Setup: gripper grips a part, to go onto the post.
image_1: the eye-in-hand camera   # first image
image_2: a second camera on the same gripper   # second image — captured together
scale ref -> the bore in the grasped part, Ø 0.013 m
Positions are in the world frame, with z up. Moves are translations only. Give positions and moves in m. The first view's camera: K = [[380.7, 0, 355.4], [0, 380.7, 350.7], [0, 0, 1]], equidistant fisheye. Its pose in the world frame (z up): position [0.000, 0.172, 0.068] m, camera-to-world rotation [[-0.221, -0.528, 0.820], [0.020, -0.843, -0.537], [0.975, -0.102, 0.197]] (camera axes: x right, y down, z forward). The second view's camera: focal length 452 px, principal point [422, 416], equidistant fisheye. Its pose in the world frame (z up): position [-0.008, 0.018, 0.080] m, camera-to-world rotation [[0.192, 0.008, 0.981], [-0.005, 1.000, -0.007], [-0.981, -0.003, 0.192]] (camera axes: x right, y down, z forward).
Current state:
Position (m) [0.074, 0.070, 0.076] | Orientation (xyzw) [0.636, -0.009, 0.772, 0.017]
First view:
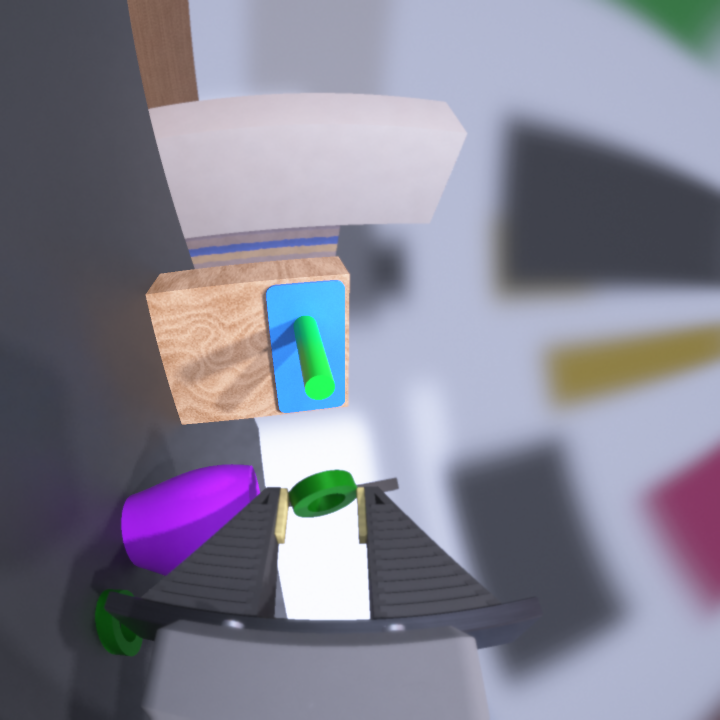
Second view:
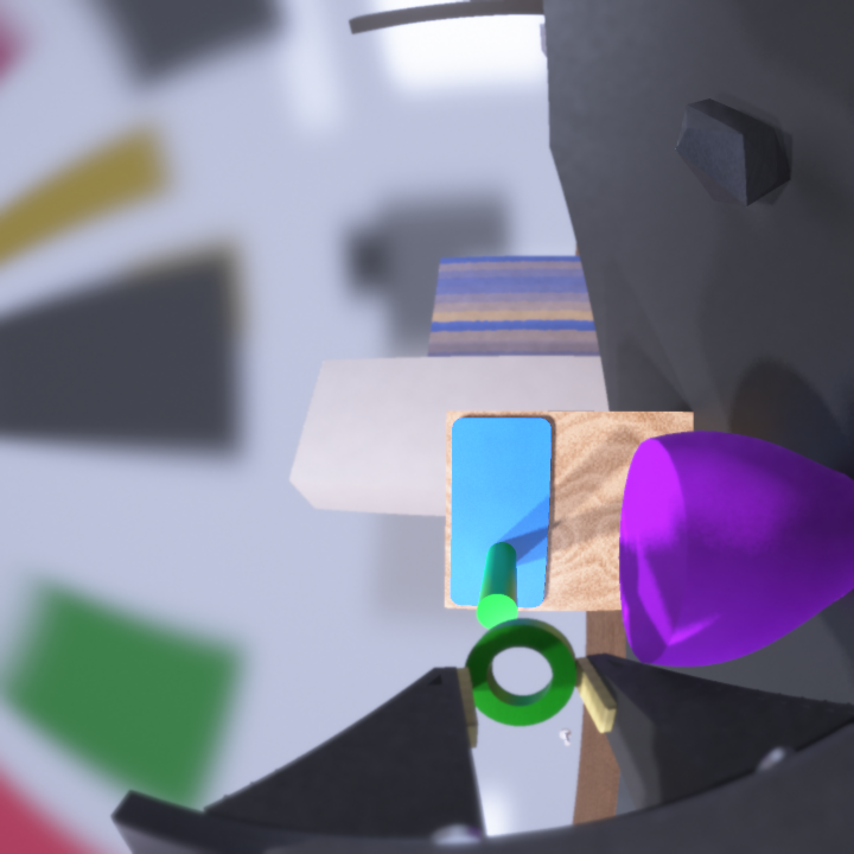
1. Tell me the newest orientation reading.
[0.636, -0.009, 0.772, 0.017]
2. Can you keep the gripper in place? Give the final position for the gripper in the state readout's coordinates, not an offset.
[0.074, 0.070, 0.076]
